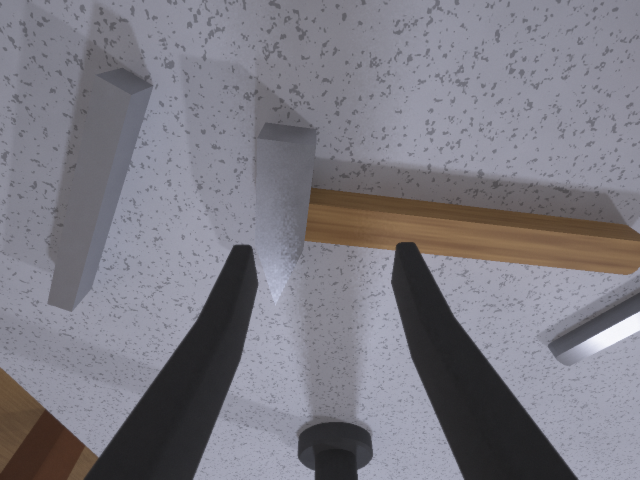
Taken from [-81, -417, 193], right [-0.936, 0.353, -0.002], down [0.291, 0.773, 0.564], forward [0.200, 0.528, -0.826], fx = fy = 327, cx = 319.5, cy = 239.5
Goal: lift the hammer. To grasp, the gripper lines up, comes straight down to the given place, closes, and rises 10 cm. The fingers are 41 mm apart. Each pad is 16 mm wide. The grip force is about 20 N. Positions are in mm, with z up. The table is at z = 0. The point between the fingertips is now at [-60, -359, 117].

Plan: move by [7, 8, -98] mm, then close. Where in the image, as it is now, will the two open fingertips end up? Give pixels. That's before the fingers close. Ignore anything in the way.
[279, 171] and [352, 170]

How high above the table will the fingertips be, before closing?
19 mm

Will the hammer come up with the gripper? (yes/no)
no

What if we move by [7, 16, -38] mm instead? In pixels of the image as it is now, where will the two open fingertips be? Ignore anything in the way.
[273, 242] and [370, 240]

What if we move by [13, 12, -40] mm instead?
[256, 236] and [353, 234]

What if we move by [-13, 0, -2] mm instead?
[295, 250] and [435, 248]
